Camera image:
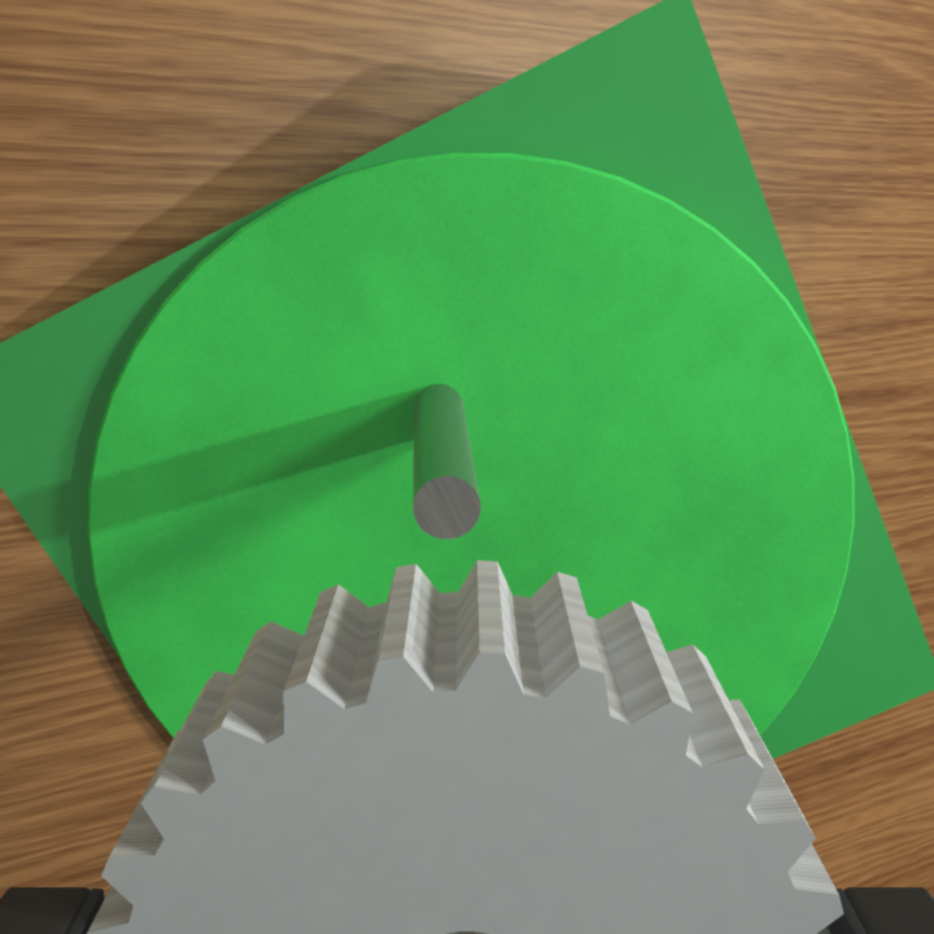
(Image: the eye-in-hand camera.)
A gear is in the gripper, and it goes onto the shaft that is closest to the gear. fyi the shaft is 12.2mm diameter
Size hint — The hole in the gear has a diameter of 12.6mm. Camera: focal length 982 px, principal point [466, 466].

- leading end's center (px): [467, 851]
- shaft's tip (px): [447, 508]
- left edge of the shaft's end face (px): [413, 510]
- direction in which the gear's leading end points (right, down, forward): [0.00, -0.26, 0.96]
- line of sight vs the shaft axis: 21°
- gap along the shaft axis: 88 mm
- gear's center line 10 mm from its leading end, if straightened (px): [472, 932]
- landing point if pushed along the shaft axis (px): [442, 510]

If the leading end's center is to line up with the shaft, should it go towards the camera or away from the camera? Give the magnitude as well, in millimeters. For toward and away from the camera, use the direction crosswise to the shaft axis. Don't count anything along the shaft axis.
0 mm

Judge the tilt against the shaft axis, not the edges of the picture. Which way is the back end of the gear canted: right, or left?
It's canted left.

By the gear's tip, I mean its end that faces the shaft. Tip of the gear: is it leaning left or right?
Right.

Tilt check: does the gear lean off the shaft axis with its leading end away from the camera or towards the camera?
away

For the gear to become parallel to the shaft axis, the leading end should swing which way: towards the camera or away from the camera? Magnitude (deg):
towards, 4°
